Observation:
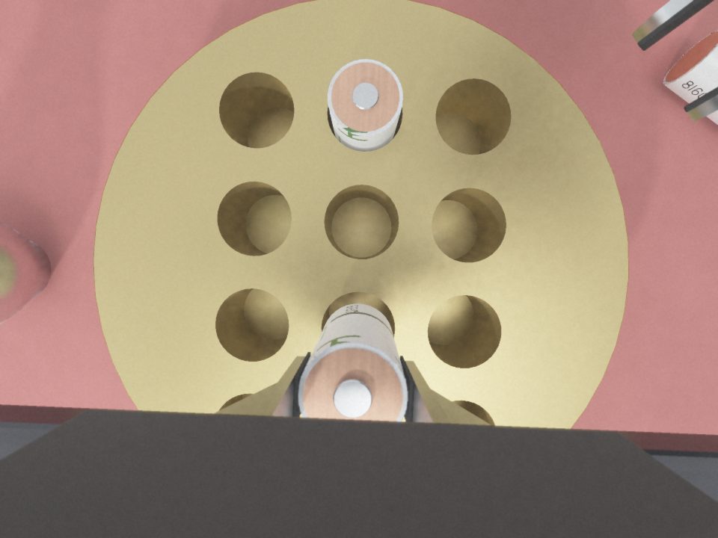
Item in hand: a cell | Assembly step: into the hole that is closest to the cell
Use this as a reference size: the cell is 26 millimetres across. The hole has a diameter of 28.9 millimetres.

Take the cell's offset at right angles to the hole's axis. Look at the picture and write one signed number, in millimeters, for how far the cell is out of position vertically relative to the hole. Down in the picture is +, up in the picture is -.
+2 mm
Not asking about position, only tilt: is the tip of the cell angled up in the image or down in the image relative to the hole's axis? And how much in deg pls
2° up
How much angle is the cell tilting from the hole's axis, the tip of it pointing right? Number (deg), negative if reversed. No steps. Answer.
1
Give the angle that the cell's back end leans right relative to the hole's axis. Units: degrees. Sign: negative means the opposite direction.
-1
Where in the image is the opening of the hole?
(358, 328)
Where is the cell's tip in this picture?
(357, 338)
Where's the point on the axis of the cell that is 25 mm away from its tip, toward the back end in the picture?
(355, 360)
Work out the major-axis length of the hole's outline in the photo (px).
74
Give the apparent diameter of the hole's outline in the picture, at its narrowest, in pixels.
73
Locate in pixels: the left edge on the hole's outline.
(321, 328)
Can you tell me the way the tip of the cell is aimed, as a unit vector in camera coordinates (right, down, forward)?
[0.02, -0.07, 1.00]
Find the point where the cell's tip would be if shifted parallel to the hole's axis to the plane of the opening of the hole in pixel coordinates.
(357, 333)
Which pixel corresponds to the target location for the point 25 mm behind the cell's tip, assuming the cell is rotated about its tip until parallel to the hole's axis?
(356, 358)
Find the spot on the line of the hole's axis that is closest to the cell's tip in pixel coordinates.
(358, 332)
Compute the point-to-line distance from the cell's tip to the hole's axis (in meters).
0.002
